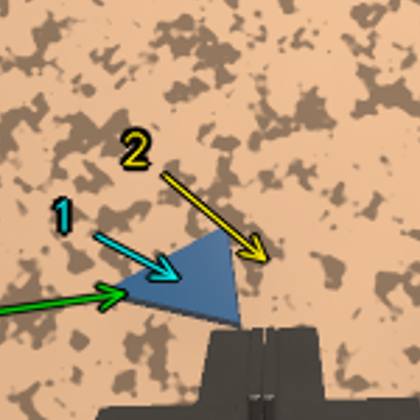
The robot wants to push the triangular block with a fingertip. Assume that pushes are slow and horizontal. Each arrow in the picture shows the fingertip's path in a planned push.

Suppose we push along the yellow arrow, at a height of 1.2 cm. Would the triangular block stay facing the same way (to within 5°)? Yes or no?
No
